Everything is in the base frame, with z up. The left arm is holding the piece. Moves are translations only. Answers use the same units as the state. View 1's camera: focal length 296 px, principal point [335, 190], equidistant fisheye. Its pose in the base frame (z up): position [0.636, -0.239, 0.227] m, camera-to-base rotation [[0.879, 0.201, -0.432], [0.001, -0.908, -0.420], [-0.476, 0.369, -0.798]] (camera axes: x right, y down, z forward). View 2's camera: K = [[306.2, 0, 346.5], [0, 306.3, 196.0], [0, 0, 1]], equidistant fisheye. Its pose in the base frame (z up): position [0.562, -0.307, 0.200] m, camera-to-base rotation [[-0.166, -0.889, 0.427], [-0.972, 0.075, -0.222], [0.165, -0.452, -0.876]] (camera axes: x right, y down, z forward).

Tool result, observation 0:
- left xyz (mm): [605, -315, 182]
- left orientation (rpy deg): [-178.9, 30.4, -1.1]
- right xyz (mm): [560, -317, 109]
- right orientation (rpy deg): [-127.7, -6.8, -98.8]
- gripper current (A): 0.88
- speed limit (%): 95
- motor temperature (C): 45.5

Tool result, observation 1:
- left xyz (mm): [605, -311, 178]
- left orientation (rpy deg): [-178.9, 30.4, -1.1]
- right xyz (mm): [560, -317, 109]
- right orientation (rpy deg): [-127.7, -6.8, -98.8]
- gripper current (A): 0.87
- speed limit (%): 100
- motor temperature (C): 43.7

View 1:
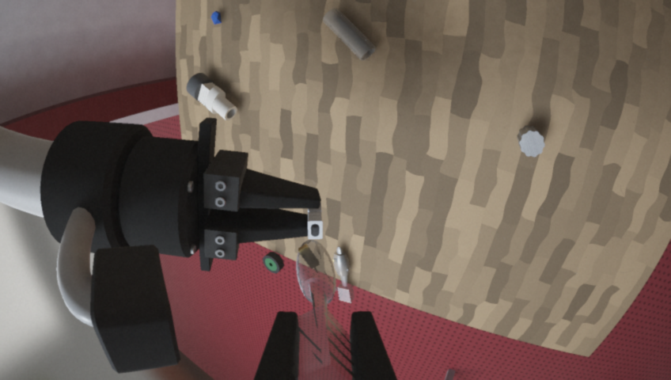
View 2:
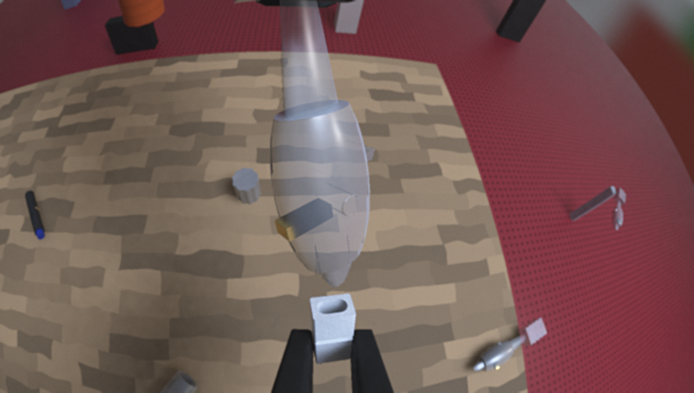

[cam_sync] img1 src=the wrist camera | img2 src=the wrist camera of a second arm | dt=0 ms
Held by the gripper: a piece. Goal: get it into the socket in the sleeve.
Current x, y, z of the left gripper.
[605, -311, 178]

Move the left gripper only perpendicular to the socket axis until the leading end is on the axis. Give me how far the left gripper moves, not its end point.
[1, 1, -1]

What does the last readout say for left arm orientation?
[-178.9, 30.4, -1.1]
